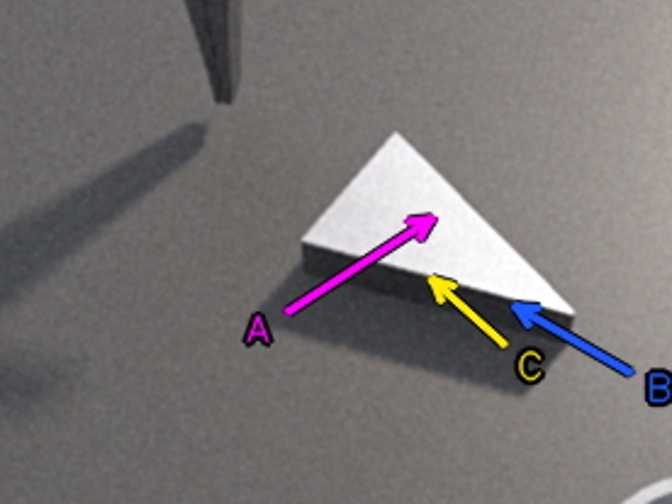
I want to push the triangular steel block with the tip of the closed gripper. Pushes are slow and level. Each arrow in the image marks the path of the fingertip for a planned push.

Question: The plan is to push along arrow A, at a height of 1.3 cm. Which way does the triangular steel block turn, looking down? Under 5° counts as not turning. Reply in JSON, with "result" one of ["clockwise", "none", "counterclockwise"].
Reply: {"result": "clockwise"}
